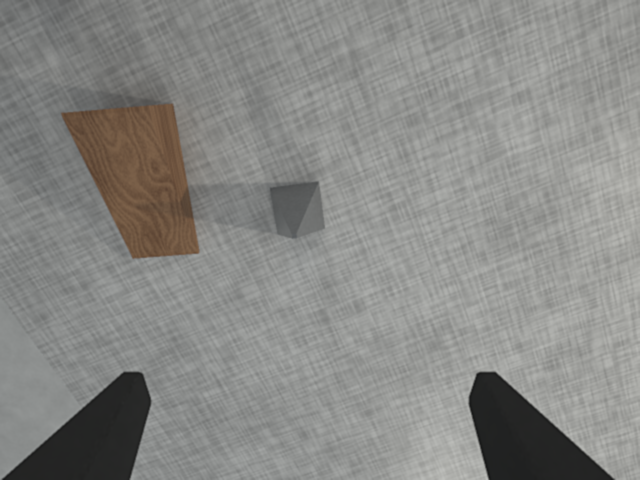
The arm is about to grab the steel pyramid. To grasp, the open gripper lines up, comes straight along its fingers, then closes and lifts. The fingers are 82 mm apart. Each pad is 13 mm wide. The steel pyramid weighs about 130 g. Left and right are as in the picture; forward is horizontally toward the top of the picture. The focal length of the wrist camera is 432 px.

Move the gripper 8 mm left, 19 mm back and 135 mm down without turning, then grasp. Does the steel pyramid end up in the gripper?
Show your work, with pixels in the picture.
Open fingertips: [224, 259] and [370, 260]
Their height above the table: 24 mm
Way in: clear.
Between the pads: nothing. They close 9 mm to the side of it.
Answer: No.

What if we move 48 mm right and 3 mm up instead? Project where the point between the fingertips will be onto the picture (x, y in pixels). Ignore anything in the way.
[505, 390]

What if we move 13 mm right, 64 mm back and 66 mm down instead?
[341, 411]

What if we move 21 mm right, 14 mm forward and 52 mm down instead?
[371, 258]

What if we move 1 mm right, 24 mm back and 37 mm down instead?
[314, 375]

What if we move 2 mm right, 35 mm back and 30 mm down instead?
[318, 416]

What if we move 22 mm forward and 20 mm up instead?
[309, 355]
